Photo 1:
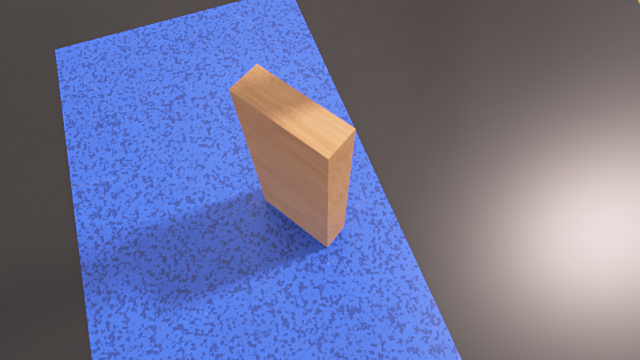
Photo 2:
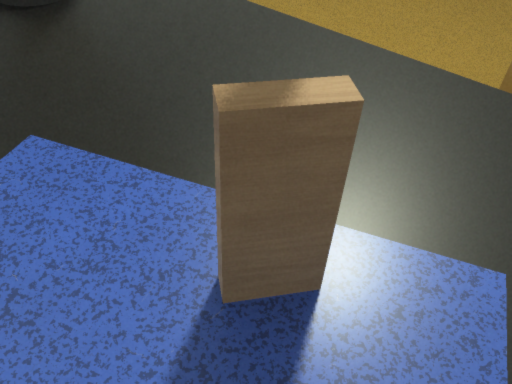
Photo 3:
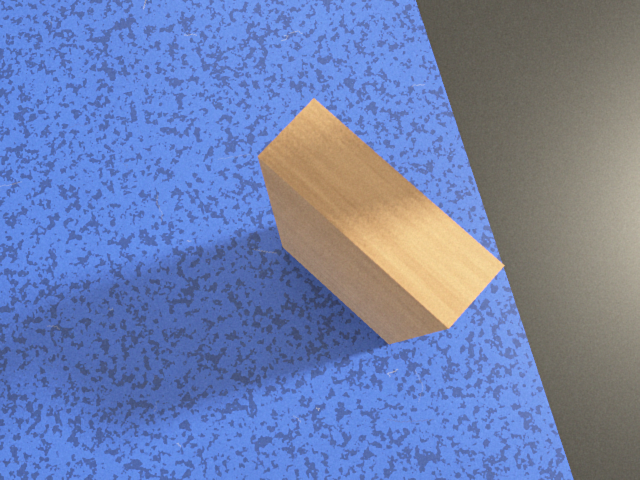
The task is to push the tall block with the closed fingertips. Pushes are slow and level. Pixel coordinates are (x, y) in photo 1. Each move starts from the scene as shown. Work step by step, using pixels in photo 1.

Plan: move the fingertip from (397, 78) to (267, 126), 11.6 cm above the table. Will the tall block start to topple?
Center of mass: (298, 173)
The push is 11.6 cm up, and the edge of the base is 1.0 cm past the center of mass.
Tipping takes table friction over about 0.1, and most tables have more.
Answer: Yes.

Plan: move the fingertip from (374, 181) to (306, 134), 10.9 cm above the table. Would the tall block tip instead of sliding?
Center of mass: (298, 173)
The push is 10.9 cm up, and the edge of the base is 2.7 cm past the center of mass.
Tipping takes table friction over about 0.2, and most tables have more.
Answer: Yes
